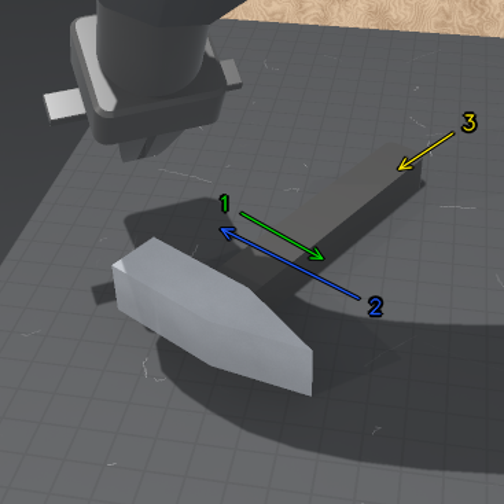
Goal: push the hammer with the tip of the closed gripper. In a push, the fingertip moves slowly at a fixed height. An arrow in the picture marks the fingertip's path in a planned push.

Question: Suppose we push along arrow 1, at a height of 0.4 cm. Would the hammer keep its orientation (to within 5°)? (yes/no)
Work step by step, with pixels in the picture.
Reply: The push goes from [241, 213] to [322, 258].
In the picture, it goes mostly right.
The center of mass is at [213, 302]. Projected to the push's height, it's at [214, 317].
The push's line passes above the center of mass.
Pushing right, above the center of mass, turns it clockwise.
Answer: no
